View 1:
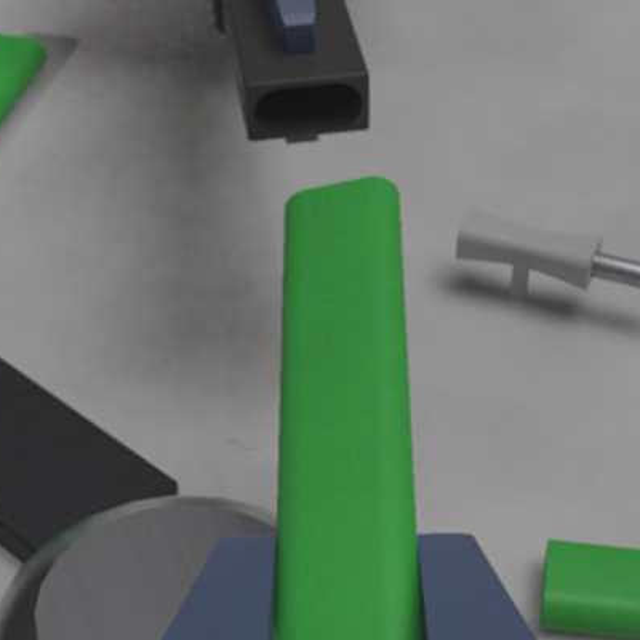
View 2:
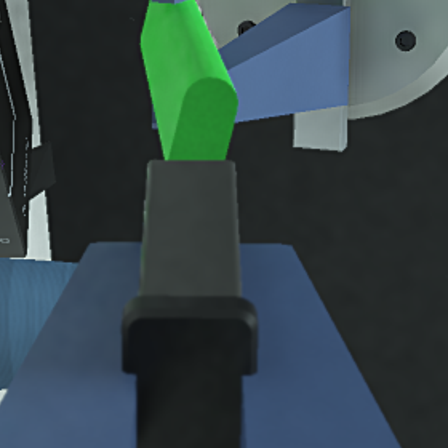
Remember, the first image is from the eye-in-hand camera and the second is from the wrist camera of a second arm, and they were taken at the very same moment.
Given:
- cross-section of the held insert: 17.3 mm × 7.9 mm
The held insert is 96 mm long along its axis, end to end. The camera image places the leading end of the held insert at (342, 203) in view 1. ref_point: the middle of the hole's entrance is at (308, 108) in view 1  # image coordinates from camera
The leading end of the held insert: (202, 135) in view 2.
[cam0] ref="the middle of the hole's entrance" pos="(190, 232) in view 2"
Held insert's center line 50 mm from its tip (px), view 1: (345, 453)
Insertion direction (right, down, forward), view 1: [-0.15, -0.68, 0.72]
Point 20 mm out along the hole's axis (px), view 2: (191, 168)
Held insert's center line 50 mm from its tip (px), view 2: (180, 65)
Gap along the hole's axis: 29.8 mm
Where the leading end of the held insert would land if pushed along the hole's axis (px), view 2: (203, 226)
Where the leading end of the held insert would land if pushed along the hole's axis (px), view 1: (313, 99)
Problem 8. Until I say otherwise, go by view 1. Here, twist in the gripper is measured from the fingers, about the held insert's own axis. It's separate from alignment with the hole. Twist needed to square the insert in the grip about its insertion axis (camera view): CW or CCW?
CW
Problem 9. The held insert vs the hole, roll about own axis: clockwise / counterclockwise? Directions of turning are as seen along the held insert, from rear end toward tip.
Counterclockwise
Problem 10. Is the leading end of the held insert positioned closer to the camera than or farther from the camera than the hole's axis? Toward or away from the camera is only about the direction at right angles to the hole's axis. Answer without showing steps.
Closer
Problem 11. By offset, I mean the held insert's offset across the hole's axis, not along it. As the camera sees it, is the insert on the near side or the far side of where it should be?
the near side
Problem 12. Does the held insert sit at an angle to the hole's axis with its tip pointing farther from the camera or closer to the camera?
Closer
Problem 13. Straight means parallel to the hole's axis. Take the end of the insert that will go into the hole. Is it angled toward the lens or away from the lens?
Toward the lens
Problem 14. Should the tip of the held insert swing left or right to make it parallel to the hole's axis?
Left
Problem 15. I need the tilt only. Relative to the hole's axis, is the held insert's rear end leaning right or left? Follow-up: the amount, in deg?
Left, 9 degrees
